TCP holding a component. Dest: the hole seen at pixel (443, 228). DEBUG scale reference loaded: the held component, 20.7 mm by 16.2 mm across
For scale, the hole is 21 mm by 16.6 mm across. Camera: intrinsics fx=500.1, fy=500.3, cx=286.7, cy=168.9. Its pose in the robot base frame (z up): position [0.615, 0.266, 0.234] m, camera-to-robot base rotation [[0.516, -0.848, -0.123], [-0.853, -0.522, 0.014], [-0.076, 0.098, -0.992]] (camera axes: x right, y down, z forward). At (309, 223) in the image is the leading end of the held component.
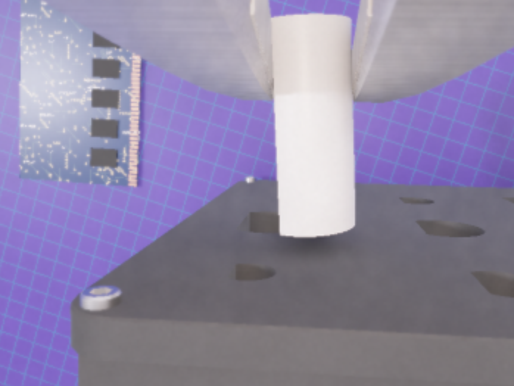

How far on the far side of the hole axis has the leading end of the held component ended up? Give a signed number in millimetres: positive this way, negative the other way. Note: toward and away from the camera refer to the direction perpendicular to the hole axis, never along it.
-28
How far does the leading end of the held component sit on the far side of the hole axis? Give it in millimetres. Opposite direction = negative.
-28
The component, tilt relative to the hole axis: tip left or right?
right
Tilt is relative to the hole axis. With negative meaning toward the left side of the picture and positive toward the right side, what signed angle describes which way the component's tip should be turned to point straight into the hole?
-3°
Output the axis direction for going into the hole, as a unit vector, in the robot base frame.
[-0.87, -0.50, 0.00]
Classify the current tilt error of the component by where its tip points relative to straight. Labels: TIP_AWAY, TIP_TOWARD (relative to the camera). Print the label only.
TIP_AWAY
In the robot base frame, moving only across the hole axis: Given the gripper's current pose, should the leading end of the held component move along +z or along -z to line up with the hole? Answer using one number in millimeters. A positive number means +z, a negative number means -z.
-24
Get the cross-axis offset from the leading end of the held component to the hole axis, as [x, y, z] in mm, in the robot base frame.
[17.7, -30.9, -24.3]
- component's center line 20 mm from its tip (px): (306, 135)
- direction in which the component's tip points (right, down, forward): [0.04, 0.99, 0.14]
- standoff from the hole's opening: 5 mm
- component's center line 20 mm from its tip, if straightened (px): (311, 135)
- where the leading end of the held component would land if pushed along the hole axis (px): (308, 244)
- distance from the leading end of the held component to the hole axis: 43 mm
